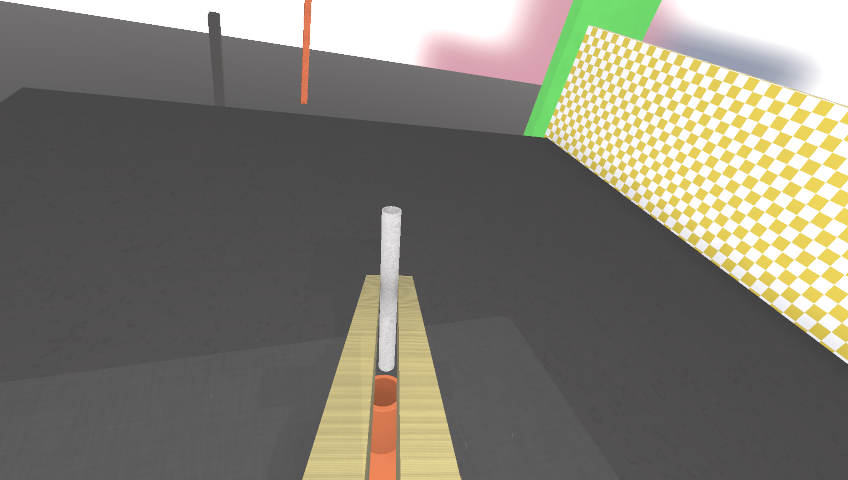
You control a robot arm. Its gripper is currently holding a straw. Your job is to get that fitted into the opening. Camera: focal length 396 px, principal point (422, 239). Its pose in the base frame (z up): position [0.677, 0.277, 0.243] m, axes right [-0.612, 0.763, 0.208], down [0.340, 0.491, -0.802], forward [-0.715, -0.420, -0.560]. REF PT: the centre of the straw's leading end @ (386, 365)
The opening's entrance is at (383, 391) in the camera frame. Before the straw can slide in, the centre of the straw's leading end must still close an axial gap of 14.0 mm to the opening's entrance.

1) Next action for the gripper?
It's lined up and straight, so guide it straight in.
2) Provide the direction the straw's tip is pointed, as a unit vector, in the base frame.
[0.00, 0.18, -0.98]
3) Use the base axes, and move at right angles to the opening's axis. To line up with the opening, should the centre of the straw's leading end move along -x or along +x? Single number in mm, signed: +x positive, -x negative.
2.9
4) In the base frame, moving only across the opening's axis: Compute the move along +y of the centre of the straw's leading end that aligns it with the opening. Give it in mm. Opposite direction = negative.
1.0
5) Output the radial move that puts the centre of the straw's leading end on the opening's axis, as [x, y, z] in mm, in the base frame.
[2.9, 1.0, 0.2]
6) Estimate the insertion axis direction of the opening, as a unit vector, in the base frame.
[0.00, 0.18, -0.98]
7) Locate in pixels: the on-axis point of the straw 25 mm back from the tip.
(387, 323)
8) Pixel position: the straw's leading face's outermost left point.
(378, 365)
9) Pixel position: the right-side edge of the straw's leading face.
(394, 365)
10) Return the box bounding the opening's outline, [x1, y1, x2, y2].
[365, 378, 400, 406]
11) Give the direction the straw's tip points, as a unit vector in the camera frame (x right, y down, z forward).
[-0.07, 0.88, 0.48]
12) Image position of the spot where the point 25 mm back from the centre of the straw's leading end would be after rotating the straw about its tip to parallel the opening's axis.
(387, 323)
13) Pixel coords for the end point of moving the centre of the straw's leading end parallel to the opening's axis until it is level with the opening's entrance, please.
(385, 386)
